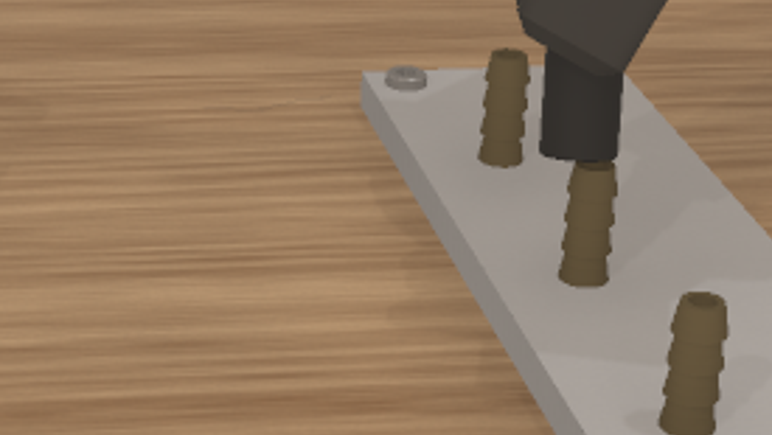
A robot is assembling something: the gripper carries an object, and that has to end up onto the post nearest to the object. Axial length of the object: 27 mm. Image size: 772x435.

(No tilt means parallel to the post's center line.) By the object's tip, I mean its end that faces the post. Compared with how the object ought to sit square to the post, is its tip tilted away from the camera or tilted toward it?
Toward it

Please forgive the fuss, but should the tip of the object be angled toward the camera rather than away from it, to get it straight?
No

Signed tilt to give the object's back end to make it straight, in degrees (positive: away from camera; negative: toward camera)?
-13°

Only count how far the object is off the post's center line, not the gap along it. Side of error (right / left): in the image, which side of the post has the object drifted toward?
Left
